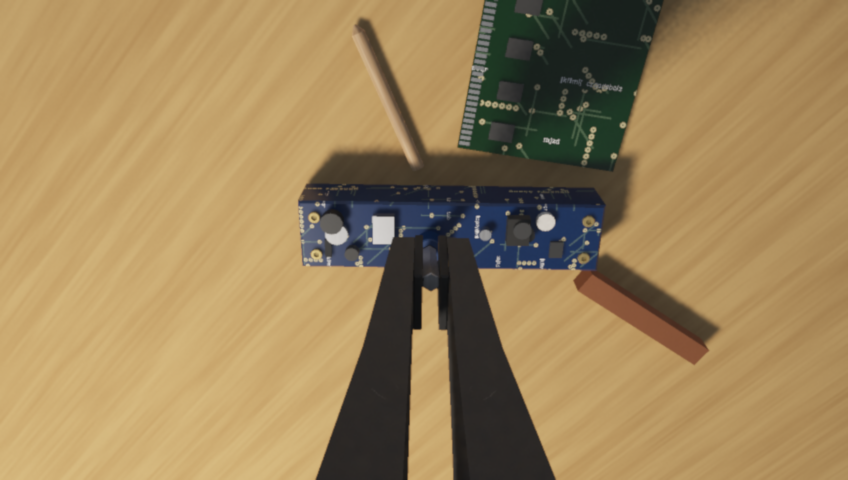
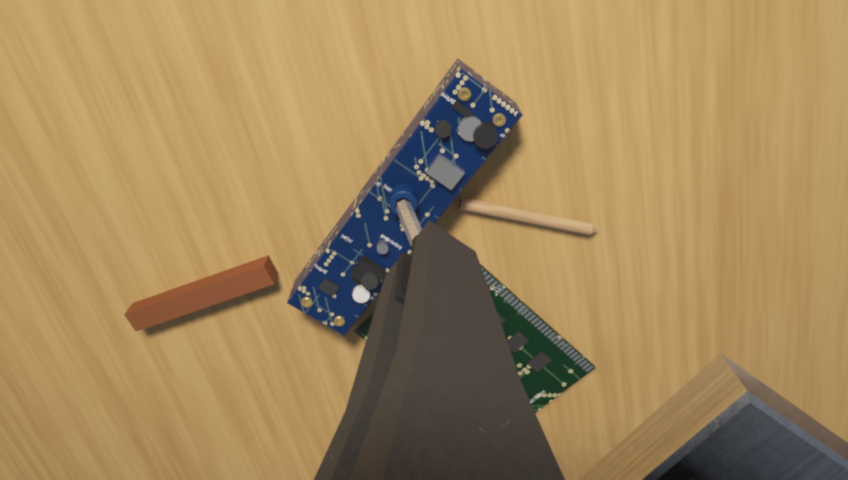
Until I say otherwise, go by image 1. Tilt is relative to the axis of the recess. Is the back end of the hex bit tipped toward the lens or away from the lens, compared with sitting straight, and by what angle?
Toward the lens, 17°
